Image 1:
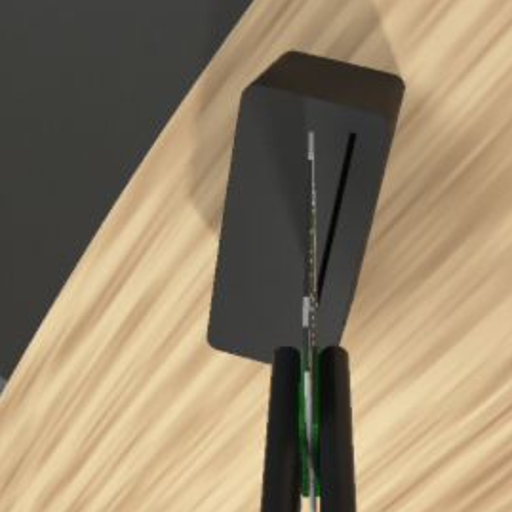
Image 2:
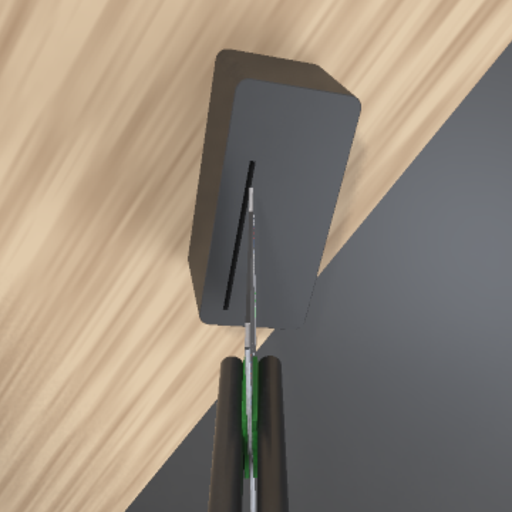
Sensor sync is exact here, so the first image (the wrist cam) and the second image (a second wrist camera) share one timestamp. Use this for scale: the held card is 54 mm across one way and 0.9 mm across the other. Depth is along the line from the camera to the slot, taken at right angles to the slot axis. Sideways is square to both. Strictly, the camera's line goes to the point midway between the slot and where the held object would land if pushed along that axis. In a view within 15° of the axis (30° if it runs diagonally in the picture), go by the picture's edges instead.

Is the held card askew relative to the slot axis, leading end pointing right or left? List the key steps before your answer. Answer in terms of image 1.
Leading end at [313, 230]
50 mm back along its center line: [311, 340]
If it were straight, that would be at [266, 332]
The difference has a component of 44.5 px right
At about 4.89 px/mm, that's 44.5 / 4.89 = 9.1 mm
Its tail end leans asin(9.1 / 50) = 10° that way, so its leading end points left
So: Left
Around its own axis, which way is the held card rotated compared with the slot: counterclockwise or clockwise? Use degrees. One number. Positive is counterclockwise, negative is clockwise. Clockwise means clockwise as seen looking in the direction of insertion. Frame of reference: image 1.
12
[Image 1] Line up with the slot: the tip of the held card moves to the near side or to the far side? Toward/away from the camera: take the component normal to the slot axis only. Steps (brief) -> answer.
Image 1: leading end at [313, 230], slot at [332, 225]
Image 2: leading end at [253, 268], slot at [238, 240]
Let g be the gap along the axis, d the offset away from image 1's camera, and s the offset to the right in image 1
s ≈ -4.1 mm
In image 1 it looks 3.2 mm out along the axis: 0.44 g + 0.9 d + 0.02 s = 3.2
In image 2 it looks 9.9 mm out along the axis: 0.46 g - 0.7 d - 0.55 s = 9.9
Solving: g = 12.7 mm, d = -2.6 mm
So: Far side
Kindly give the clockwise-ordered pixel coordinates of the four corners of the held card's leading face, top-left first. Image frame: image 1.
[309, 137], [313, 137], [317, 314], [313, 314]
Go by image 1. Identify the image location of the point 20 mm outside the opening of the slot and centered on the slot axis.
[319, 257]
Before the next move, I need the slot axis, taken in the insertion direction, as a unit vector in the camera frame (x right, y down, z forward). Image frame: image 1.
[0.17, -0.52, 0.84]
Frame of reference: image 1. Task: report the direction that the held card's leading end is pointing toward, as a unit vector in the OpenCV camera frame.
[-0.01, -0.55, 0.83]
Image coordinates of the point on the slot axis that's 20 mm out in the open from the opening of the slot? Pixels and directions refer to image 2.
[248, 268]
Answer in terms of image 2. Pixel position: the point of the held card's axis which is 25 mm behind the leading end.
[252, 307]
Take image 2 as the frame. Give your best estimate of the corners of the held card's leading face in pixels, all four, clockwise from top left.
[250, 192], [253, 192], [256, 334], [253, 334]
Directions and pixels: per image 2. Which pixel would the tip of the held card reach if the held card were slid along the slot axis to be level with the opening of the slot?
[246, 250]
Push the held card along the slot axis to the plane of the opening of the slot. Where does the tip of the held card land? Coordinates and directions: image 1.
[322, 211]
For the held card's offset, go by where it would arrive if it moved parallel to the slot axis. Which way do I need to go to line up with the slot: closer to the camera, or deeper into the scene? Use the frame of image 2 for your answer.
Closer to the camera.
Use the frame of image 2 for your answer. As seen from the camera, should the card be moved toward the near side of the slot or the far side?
near
